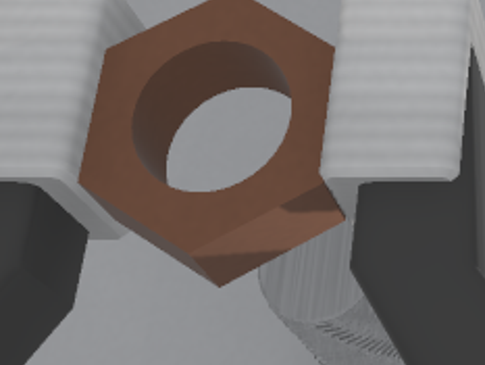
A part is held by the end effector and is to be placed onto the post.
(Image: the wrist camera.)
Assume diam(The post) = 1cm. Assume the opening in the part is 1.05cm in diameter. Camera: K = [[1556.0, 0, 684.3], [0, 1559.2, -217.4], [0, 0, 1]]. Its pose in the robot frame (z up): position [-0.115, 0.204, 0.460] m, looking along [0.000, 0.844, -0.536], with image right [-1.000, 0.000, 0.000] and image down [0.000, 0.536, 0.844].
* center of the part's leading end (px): (241, 157)
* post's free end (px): (317, 261)
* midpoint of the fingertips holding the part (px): (250, 12)
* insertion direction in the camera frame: [0.00, 0.54, 0.84]
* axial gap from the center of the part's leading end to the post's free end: 18.5 mm
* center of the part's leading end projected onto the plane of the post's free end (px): (295, 233)
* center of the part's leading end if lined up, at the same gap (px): (264, 188)
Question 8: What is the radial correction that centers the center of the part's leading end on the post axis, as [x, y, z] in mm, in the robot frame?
[-2.0, 0.0, 2.3]
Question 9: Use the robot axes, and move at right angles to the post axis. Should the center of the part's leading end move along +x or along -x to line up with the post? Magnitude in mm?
-x, 2.0 mm
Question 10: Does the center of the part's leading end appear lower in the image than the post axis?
no
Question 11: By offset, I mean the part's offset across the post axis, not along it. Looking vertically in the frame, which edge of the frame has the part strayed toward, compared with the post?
The top edge
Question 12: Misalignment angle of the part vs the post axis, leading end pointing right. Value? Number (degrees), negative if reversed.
-1
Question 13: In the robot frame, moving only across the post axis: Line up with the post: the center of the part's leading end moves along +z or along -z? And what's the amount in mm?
+z, 2.3 mm
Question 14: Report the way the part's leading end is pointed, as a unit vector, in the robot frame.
[0.01, 1.00, 0.00]
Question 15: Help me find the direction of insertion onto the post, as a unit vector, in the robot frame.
[0.00, 1.00, 0.00]
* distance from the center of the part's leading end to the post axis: 3.0 mm
